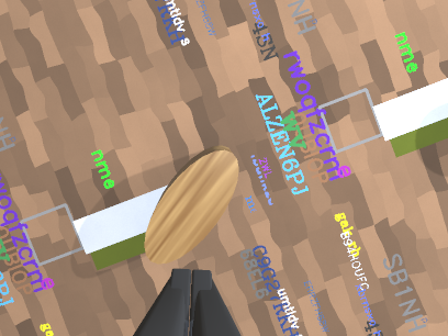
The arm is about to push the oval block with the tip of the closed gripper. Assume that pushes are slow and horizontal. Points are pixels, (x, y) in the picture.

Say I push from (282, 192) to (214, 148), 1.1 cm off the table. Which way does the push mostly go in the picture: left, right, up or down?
left

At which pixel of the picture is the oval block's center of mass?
(191, 201)

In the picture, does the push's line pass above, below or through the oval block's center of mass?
Above it

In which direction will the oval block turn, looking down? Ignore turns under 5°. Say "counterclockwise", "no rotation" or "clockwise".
counterclockwise
